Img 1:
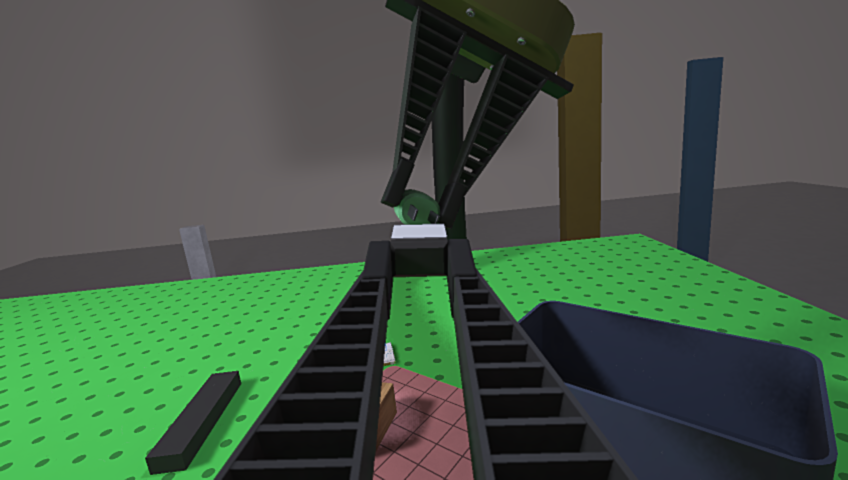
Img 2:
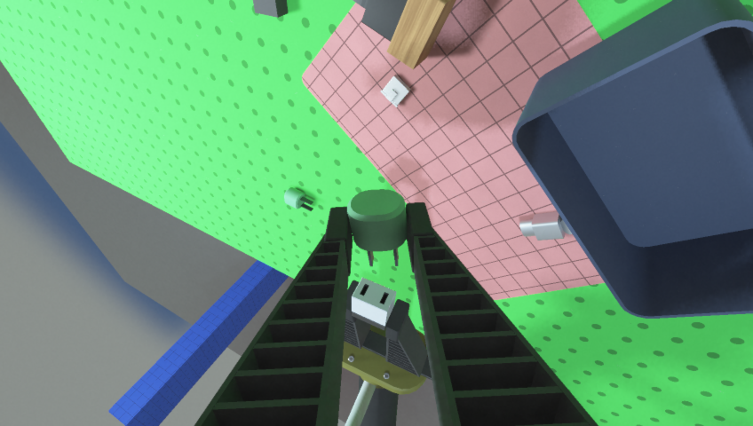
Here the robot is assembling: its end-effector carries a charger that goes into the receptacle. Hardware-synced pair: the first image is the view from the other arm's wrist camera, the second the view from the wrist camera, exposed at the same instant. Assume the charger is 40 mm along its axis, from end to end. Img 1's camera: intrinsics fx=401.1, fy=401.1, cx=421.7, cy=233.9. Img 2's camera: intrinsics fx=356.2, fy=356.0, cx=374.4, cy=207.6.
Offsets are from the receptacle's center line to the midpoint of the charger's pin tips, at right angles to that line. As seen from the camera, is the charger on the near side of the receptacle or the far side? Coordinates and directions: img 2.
near
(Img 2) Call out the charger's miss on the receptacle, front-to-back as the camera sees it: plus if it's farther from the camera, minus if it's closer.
-1.3 mm
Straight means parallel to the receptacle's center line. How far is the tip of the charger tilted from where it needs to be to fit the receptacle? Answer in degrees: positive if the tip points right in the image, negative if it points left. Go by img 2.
+10°
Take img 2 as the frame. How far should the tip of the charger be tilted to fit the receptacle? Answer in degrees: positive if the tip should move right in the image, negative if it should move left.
-10°
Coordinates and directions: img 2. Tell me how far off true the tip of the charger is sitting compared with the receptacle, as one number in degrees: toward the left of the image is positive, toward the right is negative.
-10°
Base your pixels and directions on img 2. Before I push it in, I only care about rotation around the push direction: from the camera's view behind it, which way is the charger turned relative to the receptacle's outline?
Counterclockwise
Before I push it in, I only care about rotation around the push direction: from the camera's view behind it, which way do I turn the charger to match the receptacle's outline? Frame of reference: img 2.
Clockwise
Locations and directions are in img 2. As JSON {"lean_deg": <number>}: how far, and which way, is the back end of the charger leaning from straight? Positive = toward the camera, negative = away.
{"lean_deg": -7}
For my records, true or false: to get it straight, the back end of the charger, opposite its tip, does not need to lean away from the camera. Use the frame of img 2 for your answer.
True
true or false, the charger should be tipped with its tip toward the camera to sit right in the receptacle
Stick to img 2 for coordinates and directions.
false
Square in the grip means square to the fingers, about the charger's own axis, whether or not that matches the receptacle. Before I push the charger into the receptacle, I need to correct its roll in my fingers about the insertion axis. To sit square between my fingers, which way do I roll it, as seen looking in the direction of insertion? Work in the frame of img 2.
Counterclockwise
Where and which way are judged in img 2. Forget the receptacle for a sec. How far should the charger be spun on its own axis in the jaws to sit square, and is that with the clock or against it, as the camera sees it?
6 degrees against the clock
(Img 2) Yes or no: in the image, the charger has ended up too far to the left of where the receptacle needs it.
No
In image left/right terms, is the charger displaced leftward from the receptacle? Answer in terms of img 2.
No
